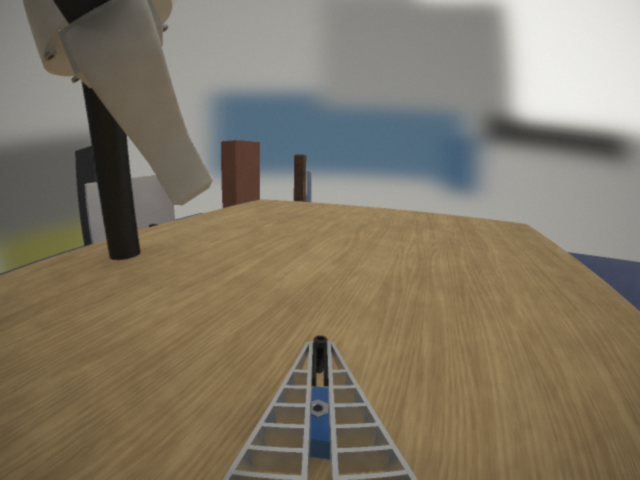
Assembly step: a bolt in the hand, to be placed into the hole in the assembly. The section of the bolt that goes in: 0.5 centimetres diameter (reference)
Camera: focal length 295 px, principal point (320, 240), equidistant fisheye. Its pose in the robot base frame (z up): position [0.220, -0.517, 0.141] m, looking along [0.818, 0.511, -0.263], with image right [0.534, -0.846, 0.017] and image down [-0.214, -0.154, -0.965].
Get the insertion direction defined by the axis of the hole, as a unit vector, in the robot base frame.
[0.00, 0.00, -1.00]
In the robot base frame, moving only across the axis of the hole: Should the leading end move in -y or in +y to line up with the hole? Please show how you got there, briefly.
Move right ≈ -0.3 mm, along [0.53, -0.85, 0.00]
Move away from the camera ≈ -8.5 mm, along [0.85, 0.53, 0.00]
y: -0.3 × -0.85 + -8.5 × 0.53 = -4.2 mm
Answer: -y
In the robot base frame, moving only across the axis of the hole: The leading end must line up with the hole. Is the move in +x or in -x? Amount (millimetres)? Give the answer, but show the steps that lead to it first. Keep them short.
Move right ≈ -0.3 mm, along [0.53, -0.85, 0.00]
Move away from the camera ≈ -8.5 mm, along [0.85, 0.53, 0.00]
x: -0.3 × 0.53 + -8.5 × 0.85 = -7.4 mm
Answer: -x, 7.4 mm
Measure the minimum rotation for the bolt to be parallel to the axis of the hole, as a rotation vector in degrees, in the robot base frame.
[-1, -1, 0]
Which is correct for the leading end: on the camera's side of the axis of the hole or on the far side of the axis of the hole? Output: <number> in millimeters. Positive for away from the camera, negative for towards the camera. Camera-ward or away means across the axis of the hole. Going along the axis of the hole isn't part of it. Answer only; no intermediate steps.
8.5
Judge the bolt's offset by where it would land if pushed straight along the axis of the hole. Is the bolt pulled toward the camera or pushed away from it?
pushed
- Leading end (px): (319, 371)
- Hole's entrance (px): (317, 407)
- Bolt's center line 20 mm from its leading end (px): (320, 344)
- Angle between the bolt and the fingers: 91 degrees
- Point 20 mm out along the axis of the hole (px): (318, 385)
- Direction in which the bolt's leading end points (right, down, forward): [-0.04, 0.97, 0.25]
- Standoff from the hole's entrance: 23.8 mm
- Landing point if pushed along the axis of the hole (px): (318, 398)
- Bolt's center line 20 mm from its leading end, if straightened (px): (319, 344)
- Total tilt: 1 degree
